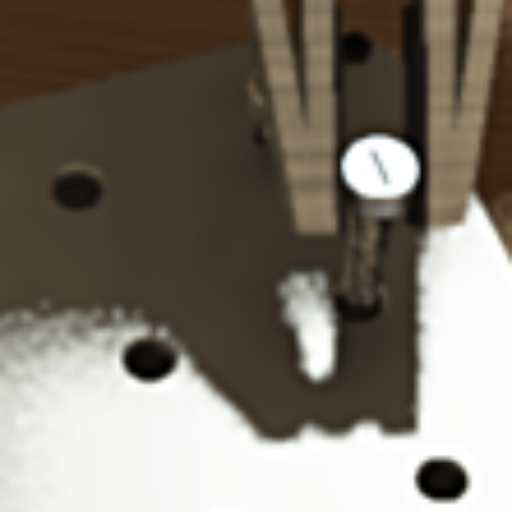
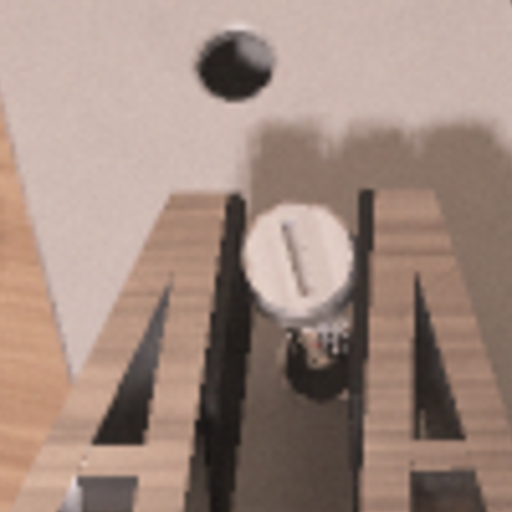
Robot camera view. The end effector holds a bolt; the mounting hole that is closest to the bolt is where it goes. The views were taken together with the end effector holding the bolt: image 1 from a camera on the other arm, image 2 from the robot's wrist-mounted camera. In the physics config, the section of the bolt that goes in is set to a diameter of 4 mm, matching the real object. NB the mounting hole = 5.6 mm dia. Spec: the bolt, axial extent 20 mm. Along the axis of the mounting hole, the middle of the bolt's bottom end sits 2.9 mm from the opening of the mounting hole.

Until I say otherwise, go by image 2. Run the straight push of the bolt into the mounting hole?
Not yet. Move the bolt 0.6 mm closer to the camera. Then push it straight in.

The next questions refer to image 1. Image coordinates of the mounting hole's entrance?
(358, 300)

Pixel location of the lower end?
(361, 289)

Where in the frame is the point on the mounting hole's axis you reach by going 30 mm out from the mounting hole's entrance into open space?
(385, 121)

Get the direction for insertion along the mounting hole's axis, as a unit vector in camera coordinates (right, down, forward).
[-0.01, 0.44, 0.90]

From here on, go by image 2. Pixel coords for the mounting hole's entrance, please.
(322, 361)

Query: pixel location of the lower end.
(319, 340)

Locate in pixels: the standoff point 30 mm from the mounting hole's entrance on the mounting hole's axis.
(291, 225)

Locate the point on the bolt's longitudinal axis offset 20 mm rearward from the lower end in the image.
(298, 257)

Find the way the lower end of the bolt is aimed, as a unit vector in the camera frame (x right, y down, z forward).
[0.00, 0.33, 0.94]

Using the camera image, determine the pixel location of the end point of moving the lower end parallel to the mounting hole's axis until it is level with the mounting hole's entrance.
(322, 352)

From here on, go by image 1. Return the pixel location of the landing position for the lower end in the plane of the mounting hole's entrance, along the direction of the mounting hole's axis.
(358, 305)

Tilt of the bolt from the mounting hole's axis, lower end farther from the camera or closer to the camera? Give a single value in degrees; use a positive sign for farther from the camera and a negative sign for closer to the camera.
-1.2
